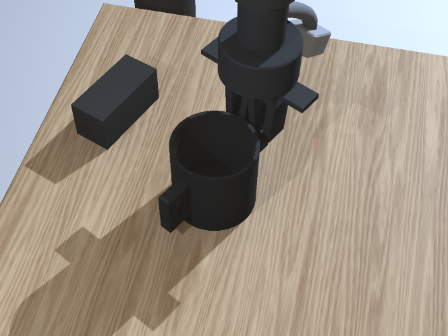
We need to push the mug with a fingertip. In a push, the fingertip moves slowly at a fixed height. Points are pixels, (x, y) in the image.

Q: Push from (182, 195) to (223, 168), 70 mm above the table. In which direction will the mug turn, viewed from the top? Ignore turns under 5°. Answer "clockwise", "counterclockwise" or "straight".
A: counterclockwise
